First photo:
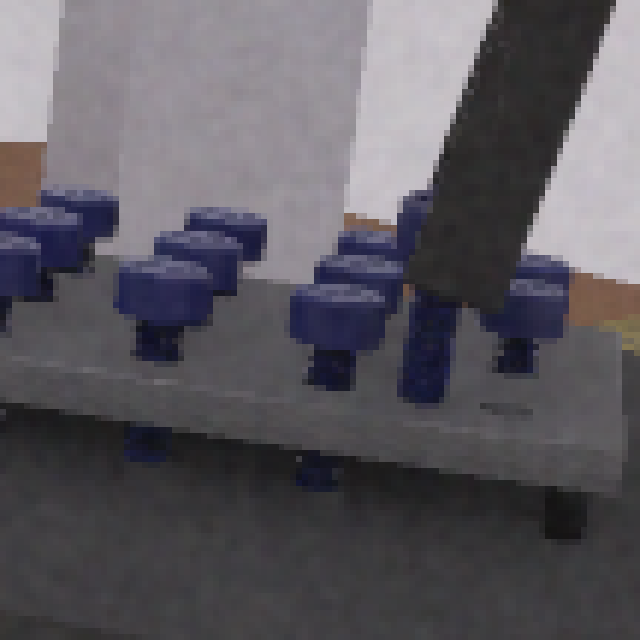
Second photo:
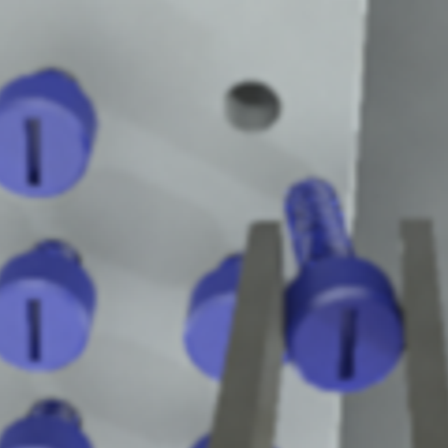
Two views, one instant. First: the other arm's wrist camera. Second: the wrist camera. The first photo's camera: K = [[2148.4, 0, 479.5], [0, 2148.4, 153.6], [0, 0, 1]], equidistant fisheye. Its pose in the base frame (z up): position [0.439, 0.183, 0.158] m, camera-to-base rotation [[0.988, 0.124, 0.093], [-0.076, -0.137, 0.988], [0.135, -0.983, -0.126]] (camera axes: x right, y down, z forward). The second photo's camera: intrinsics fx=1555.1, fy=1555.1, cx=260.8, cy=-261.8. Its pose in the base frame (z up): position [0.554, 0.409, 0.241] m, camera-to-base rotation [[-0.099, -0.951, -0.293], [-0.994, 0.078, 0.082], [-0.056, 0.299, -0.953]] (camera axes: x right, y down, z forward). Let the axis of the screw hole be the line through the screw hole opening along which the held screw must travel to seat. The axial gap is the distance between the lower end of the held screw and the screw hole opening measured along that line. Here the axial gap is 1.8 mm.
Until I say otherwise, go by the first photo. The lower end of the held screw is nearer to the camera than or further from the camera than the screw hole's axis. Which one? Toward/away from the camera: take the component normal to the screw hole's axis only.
Nearer

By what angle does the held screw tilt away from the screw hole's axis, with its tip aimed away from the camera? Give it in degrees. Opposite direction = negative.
+10

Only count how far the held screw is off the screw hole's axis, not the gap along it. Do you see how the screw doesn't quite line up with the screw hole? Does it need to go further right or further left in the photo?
It needs to go further right.

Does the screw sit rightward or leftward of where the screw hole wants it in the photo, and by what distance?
Leftward, 10.0 mm
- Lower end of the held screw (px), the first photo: (421, 396)
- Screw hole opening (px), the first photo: (506, 409)
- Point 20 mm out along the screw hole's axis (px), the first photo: (529, 244)
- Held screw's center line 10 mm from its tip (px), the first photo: (433, 316)
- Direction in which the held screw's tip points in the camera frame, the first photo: [-0.15, 0.94, 0.29]
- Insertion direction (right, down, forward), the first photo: [-0.13, 0.98, 0.13]
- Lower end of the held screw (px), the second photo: (310, 200)
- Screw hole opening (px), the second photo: (251, 106)
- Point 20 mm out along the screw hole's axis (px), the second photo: (238, 219)
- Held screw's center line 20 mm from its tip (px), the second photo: (341, 319)
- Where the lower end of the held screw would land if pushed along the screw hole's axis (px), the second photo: (310, 190)
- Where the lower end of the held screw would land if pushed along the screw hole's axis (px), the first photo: (419, 411)
